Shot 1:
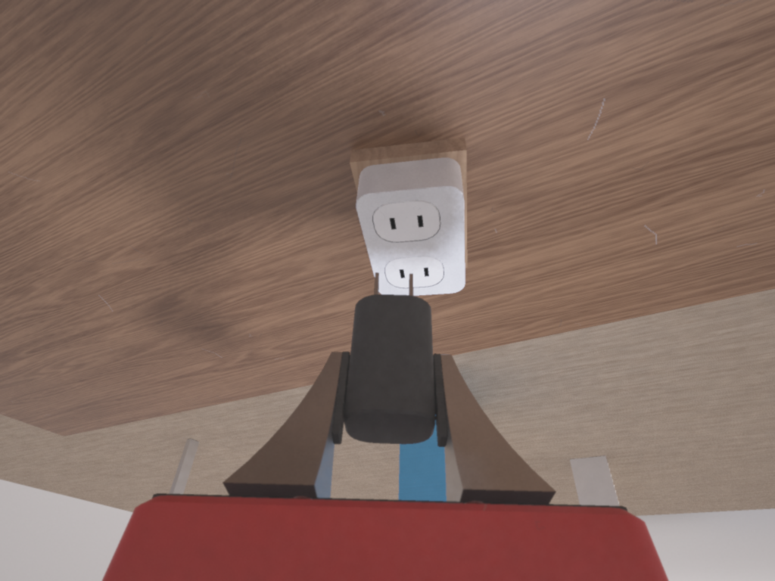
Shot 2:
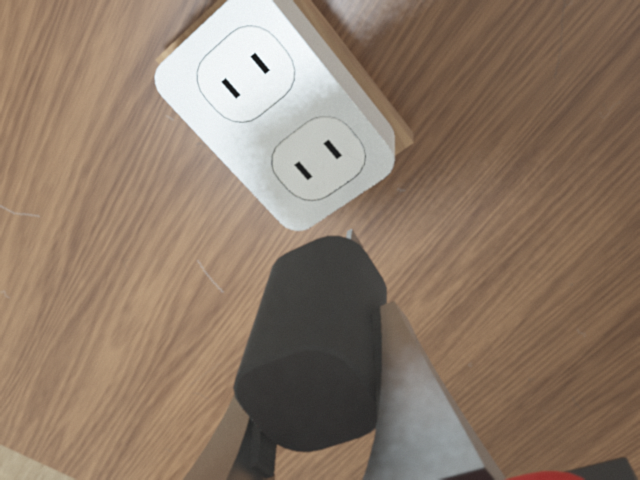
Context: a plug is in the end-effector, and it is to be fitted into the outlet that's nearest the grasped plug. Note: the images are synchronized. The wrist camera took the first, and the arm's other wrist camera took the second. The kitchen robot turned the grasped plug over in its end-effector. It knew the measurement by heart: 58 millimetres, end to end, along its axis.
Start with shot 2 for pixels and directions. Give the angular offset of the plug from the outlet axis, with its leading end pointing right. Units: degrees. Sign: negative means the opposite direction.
0.4
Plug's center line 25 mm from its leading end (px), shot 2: [325, 301]

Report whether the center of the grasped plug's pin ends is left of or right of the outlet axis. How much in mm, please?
11 mm right

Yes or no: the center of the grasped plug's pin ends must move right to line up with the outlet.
No
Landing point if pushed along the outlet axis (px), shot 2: [346, 180]
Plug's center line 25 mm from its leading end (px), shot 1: [392, 333]

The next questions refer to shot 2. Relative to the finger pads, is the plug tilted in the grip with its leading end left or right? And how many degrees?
0.5° left

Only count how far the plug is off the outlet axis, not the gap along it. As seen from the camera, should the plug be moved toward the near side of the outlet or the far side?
near
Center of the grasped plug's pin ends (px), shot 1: [394, 277]
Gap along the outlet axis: 43 mm
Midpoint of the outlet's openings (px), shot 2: [317, 160]
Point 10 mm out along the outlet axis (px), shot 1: [406, 237]

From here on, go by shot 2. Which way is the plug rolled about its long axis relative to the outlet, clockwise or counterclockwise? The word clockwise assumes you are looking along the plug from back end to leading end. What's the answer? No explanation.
Clockwise

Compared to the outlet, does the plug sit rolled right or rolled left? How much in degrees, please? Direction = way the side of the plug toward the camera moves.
8.7° right
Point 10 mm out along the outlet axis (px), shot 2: [314, 173]
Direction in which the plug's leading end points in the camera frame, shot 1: [0.03, -0.78, 0.62]
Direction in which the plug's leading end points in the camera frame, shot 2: [0.11, -0.51, 0.85]
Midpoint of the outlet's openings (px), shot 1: [406, 222]
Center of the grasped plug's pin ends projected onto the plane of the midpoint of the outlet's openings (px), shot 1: [396, 204]
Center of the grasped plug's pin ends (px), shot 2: [335, 247]
